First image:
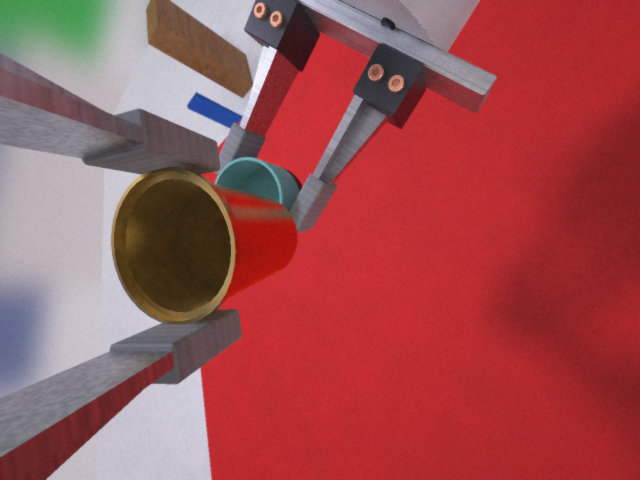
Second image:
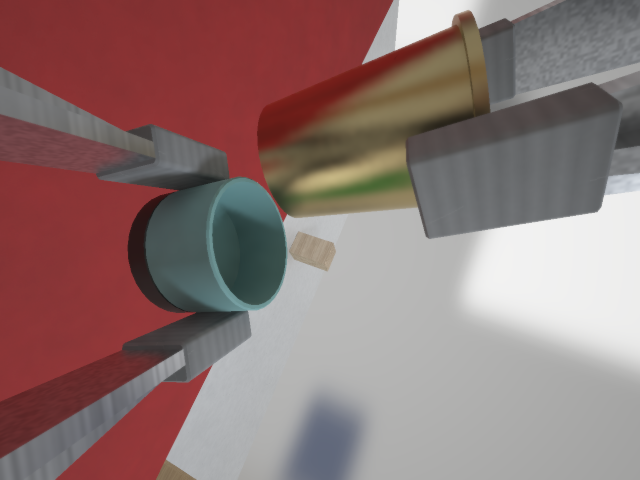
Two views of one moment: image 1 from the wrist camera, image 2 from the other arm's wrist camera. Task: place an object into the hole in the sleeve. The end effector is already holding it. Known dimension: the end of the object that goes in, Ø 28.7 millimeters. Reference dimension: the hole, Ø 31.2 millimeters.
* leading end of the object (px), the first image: (261, 236)
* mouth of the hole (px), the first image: (245, 198)
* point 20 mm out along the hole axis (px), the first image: (212, 195)
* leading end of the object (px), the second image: (289, 162)
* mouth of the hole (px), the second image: (256, 242)
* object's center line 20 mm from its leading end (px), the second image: (365, 144)
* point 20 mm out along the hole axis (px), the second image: (329, 232)
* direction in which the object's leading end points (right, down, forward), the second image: [-0.92, 0.12, 0.37]
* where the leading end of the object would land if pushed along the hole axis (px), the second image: (256, 170)
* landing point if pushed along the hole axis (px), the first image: (274, 235)

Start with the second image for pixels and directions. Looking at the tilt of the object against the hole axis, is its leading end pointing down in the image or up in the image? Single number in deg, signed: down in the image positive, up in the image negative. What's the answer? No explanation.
0

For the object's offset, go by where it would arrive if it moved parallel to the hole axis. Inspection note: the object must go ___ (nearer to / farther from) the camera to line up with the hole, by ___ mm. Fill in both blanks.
Nearer to, 7.6 mm

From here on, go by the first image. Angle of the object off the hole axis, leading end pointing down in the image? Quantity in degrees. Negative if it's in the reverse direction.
0
